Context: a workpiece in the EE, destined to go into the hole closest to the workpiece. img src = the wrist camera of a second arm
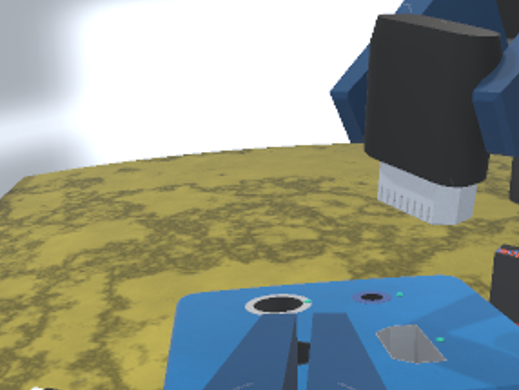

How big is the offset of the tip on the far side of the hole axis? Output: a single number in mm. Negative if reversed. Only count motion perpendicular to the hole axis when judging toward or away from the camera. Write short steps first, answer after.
Tip at (418, 206), hole at (407, 343)
Gap along the axis ≈ 33.0 mm
Pushed straight in, it lands at (415, 340)
Its miss has a component of 3.3 px away from the camera
Scale that way ≈ 1.55 px/mm
Offset = 3.3 / 1.55 = 2.1 mm
So: 2.1

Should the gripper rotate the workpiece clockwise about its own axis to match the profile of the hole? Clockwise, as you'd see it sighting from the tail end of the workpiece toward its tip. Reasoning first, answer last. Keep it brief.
Across its tip, its midline runs from (381, 190) to (458, 224)
Matched to the hole, that would run from (405, 186) to (433, 228)
So it's rolled about 34° counterclockwise
So: yes

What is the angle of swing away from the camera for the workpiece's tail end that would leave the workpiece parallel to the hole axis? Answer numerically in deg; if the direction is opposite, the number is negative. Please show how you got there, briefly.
If it were straight, the workpiece would be seen about 80° from end-on
It's seen about 66° from end-on
Its tail end leans 80 - 66 = 14° toward the camera, so its tip points away from the camera
So: 14

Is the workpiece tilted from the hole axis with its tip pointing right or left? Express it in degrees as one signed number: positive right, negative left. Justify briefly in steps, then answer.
Tip at (418, 206)
30 mm back along its center line: (432, 79)
If it were straight, that would be at (418, 75)
The difference has a component of 13.5 px right
At about 4.72 px/mm, that's 13.5 / 4.72 = 2.9 mm
Its tail end leans asin(2.9 / 30) = 6° that way, so its tip points left
So: -6
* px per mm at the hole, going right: 4.1
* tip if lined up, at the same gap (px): (409, 207)
